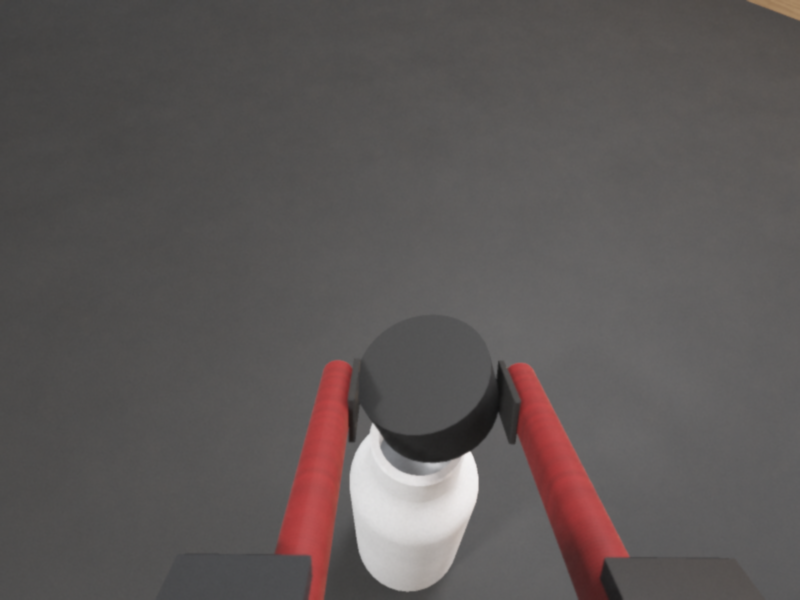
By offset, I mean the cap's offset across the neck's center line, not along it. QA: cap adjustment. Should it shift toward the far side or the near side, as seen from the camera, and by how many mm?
Near side, 3.6 mm
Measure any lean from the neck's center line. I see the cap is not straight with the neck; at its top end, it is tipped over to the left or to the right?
It is tipped to the left.
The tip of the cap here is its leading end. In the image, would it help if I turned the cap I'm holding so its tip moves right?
No
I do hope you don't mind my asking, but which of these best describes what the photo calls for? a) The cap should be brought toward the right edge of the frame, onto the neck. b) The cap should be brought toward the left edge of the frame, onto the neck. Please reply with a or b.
b
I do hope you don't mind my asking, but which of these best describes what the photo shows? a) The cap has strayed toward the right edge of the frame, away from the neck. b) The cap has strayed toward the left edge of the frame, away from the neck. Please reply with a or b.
a
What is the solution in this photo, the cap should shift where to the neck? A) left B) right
A
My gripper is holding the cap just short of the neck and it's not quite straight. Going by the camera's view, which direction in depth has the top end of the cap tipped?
Toward the camera
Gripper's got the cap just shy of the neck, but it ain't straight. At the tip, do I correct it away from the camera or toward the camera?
Toward
